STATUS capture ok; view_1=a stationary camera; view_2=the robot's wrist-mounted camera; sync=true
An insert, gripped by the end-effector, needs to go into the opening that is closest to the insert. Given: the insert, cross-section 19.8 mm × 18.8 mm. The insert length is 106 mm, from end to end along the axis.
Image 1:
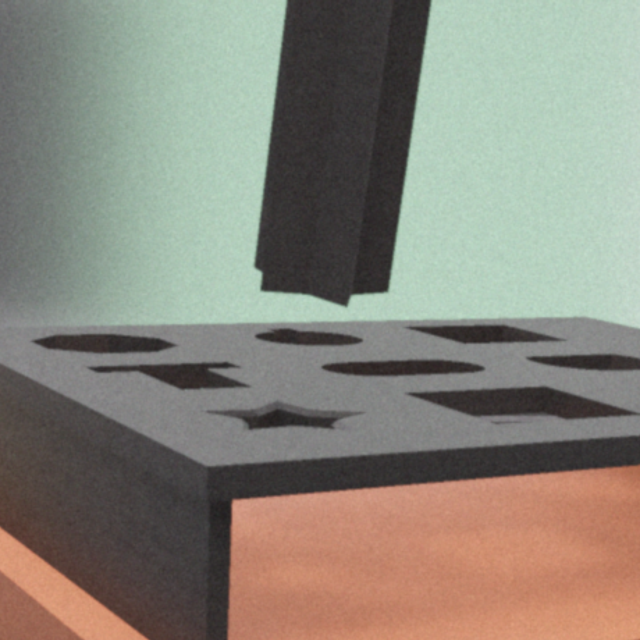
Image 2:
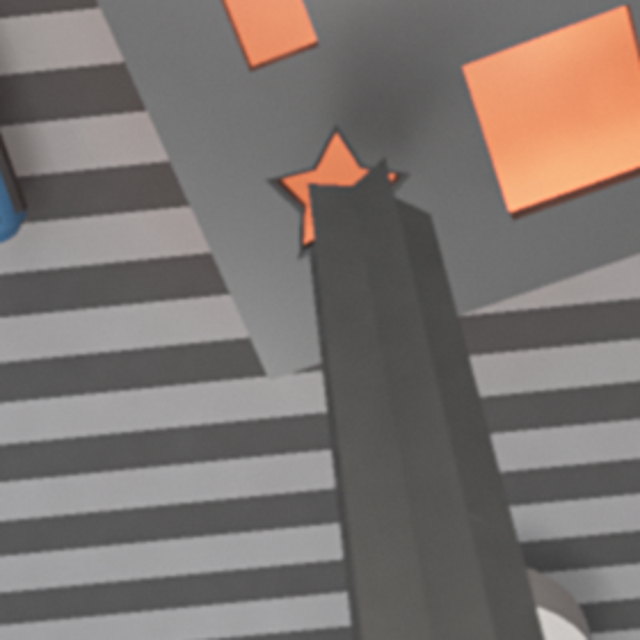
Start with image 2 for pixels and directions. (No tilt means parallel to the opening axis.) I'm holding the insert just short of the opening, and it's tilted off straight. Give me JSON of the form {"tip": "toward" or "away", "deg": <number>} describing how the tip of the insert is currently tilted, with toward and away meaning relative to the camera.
{"tip": "toward", "deg": 10}
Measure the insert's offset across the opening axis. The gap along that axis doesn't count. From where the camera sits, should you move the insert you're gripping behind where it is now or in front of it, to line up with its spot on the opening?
Behind
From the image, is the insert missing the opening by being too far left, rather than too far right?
No
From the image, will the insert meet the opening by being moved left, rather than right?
Yes
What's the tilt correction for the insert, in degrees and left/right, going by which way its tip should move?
4° right
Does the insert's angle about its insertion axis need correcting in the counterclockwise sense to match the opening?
Yes.
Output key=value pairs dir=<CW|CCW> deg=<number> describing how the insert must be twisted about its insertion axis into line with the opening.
dir=CCW deg=20
